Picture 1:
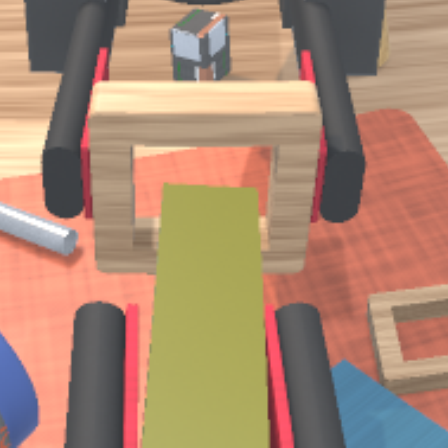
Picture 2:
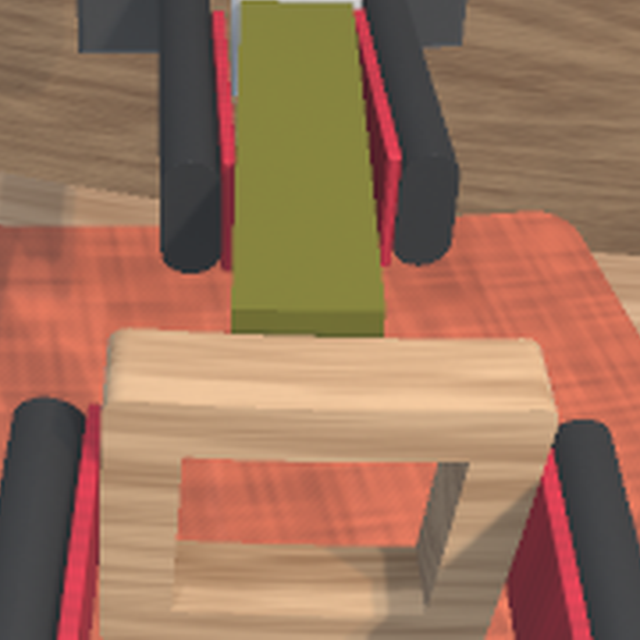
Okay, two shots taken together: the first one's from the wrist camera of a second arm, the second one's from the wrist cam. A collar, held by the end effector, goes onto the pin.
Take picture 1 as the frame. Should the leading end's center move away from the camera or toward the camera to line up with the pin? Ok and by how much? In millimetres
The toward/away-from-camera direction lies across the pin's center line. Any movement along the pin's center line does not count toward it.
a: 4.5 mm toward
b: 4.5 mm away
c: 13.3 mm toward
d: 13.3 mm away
a
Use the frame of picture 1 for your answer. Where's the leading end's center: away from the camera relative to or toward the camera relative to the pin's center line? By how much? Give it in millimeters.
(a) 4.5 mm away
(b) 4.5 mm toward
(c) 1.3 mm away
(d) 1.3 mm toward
a
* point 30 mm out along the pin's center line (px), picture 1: [207, 102]
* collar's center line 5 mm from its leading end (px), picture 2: [310, 515]
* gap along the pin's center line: 9.2 mm
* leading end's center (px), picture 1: [203, 201]
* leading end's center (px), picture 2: [308, 471]
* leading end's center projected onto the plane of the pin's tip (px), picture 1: [202, 241]
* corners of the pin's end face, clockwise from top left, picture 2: [231, 309], [385, 310], [375, 410], [229, 409]
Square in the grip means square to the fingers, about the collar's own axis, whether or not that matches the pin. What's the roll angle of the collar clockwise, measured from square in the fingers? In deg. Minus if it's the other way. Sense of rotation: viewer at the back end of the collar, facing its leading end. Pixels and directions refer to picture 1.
0.0
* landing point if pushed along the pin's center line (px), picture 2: [305, 396]
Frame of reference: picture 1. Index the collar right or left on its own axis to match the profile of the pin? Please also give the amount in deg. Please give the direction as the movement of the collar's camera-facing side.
right, 3.3°
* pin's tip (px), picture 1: [206, 219]
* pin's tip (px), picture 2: [305, 362]
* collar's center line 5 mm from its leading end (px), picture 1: [202, 180]
